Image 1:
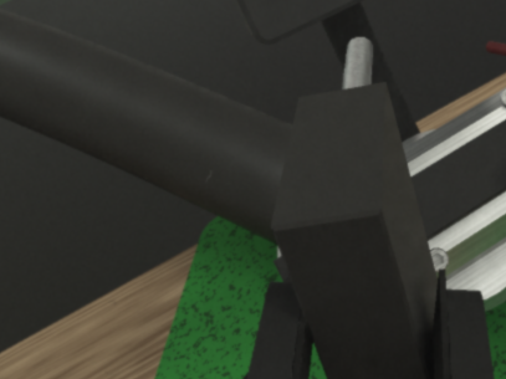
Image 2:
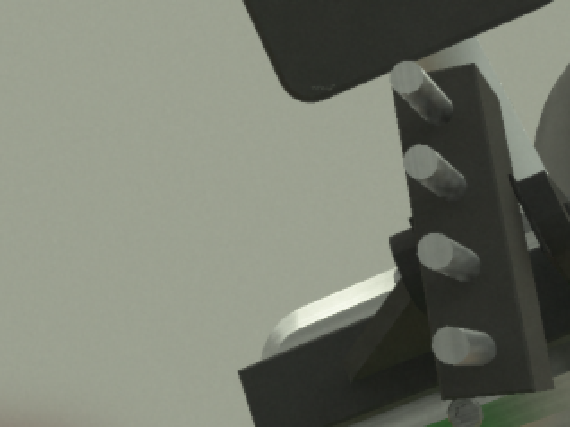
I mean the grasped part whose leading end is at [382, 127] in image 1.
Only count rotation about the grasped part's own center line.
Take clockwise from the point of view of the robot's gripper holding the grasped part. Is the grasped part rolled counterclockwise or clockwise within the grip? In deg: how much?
14.6° counterclockwise
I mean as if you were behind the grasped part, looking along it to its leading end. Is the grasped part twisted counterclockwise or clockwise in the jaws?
counterclockwise
